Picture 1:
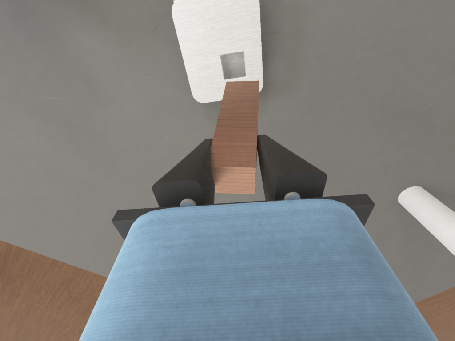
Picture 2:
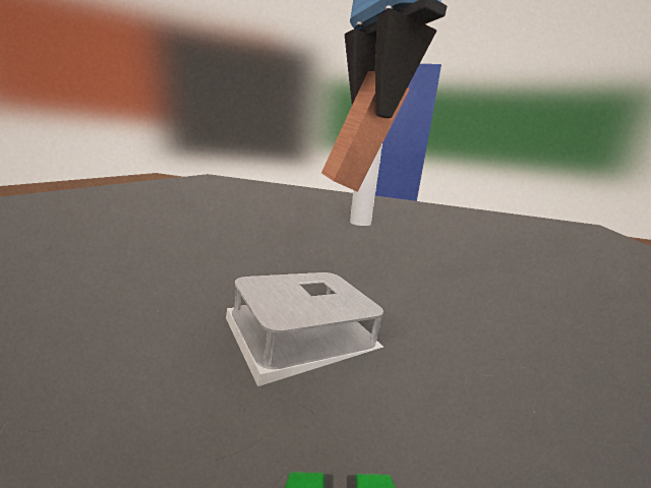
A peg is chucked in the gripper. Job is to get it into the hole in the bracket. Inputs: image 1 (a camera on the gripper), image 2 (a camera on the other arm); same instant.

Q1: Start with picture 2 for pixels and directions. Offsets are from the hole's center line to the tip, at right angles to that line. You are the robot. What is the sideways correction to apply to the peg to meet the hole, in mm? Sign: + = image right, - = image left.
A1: -2.5 mm
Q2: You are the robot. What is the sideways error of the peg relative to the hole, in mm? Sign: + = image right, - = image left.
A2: +2.5 mm
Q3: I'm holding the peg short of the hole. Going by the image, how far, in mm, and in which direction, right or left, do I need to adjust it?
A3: 2.5 mm, left
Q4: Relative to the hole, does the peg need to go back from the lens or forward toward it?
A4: Forward toward the lens, 6.4 mm.
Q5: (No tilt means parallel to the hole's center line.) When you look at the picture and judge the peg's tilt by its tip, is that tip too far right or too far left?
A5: The tip is too far left.
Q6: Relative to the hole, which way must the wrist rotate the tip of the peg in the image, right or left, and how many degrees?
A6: Right, 16.3 degrees
